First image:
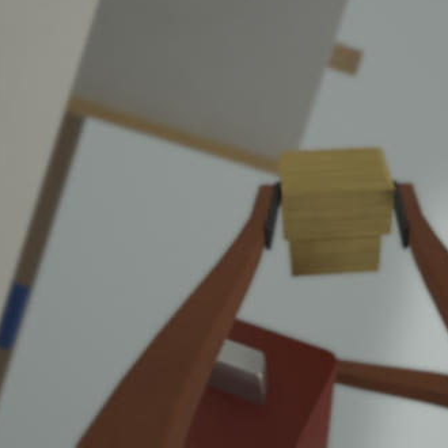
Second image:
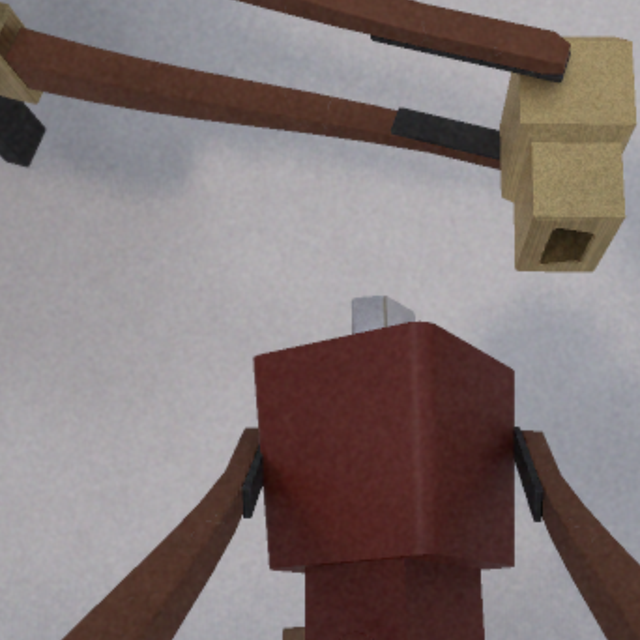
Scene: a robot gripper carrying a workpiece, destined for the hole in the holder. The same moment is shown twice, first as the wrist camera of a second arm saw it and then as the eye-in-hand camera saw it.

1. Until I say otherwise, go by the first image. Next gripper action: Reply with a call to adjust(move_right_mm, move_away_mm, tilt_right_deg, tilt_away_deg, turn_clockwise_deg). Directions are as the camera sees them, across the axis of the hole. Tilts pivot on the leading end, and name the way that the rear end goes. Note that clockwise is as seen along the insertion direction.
adjust(18.9, 23.2, -2, -3, 29)
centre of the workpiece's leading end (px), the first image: (236, 354)
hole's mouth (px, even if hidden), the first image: (332, 258)
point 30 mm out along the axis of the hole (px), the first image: (329, 356)
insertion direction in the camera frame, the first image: [0.02, -0.85, -0.52]
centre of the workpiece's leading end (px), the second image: (386, 306)
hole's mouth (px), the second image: (566, 248)
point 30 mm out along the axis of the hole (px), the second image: (575, 491)
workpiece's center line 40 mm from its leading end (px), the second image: (397, 595)
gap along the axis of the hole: 1.5 mm
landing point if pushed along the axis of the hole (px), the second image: (386, 297)
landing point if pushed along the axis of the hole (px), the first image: (235, 349)

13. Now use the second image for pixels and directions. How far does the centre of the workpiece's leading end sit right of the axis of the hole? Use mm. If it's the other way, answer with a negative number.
-23.8

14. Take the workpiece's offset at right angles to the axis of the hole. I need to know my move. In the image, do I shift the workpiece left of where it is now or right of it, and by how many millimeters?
Right of it, 23.8 mm
